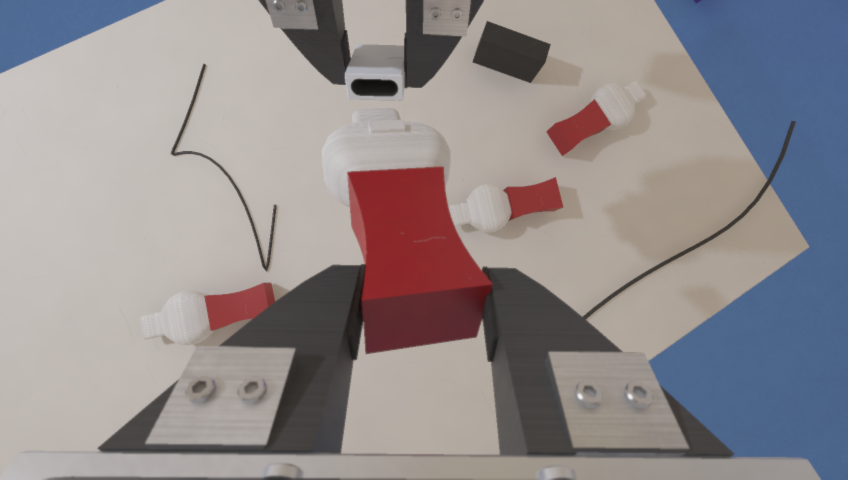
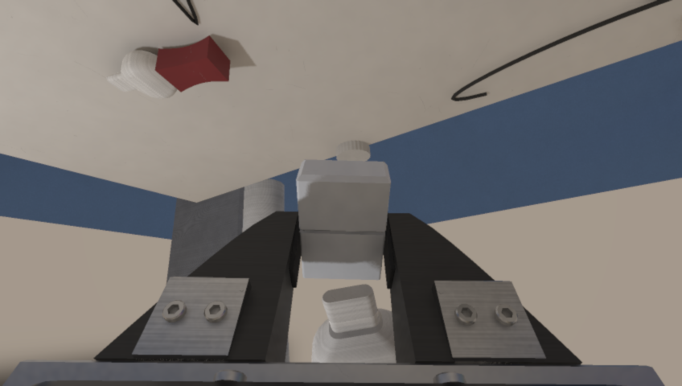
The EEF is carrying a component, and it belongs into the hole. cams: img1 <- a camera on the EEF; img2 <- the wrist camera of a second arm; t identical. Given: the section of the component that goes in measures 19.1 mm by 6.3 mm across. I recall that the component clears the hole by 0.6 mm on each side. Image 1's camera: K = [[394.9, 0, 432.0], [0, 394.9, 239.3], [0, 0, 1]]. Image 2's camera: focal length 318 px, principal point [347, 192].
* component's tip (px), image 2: [346, 293]
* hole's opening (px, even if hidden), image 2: [342, 266]
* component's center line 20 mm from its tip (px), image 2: [356, 327]
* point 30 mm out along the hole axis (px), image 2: [340, 325]
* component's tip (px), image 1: [375, 115]
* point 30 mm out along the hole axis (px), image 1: [366, 122]
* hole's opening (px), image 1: [374, 87]
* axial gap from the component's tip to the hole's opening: 17 mm
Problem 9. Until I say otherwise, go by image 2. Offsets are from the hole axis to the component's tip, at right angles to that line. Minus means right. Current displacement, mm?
-2 mm
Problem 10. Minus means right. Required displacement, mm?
2 mm
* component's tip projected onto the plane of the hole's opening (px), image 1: [379, 96]
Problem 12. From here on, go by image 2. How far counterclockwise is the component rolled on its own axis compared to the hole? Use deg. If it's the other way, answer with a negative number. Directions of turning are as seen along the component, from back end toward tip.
-3
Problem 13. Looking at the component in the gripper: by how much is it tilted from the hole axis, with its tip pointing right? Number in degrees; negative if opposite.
-12
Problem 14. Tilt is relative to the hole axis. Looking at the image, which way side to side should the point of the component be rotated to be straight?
Right
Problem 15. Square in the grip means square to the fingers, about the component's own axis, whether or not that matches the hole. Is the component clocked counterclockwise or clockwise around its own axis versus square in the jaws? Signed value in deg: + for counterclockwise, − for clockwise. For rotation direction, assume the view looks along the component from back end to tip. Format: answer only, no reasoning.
-3
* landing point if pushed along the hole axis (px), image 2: [348, 258]
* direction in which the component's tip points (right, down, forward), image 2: [-0.19, -0.84, -0.50]
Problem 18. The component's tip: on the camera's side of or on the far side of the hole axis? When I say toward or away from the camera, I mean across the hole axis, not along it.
far side
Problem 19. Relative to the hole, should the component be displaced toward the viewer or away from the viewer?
Toward the viewer
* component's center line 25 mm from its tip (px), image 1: [383, 148]
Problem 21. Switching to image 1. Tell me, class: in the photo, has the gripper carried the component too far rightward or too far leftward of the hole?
It has carried it too far rightward.
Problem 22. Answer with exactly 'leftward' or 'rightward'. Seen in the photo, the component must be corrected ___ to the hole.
leftward
